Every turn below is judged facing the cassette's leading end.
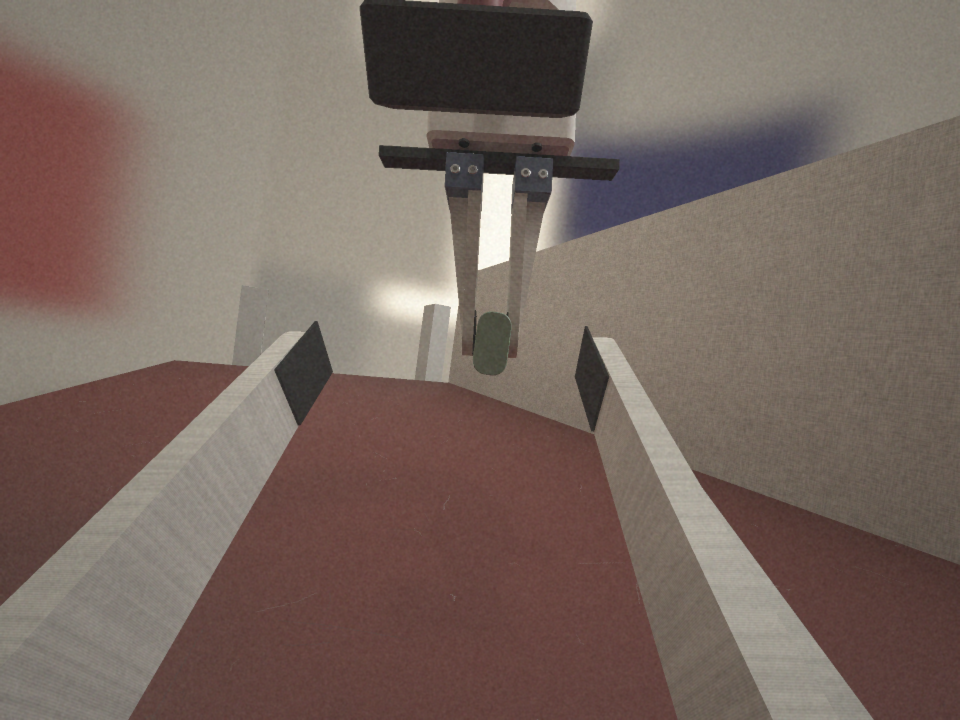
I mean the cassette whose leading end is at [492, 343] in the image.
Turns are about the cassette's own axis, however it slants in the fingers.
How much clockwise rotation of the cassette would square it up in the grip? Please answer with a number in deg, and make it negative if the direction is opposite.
-4
